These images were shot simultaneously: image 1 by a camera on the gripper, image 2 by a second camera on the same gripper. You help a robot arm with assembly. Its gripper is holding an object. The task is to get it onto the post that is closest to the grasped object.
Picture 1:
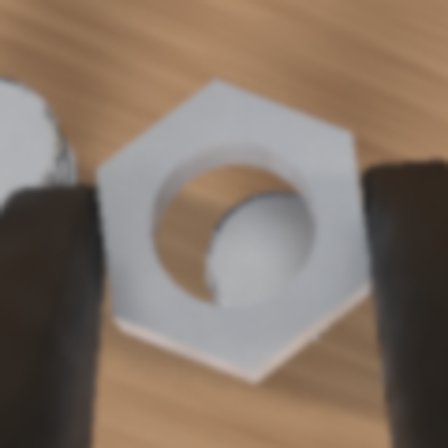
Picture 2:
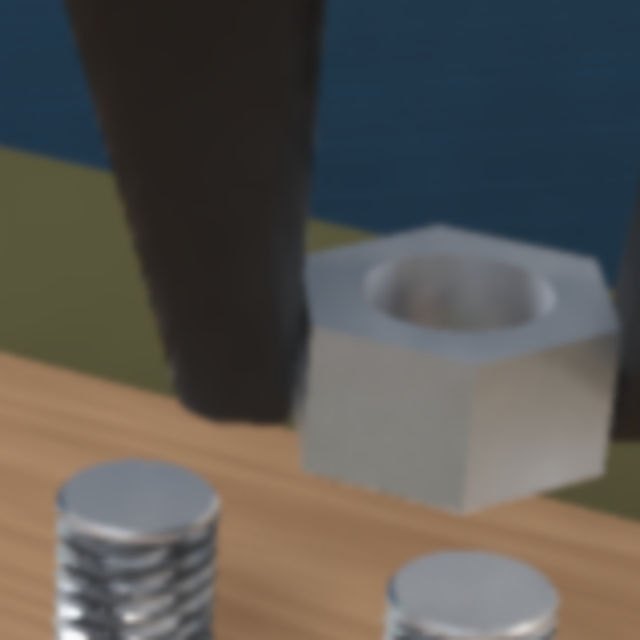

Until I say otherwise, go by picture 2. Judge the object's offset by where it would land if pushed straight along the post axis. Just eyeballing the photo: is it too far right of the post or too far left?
It's too far left.
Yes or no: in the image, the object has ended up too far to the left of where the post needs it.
Yes
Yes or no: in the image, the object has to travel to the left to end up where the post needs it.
No
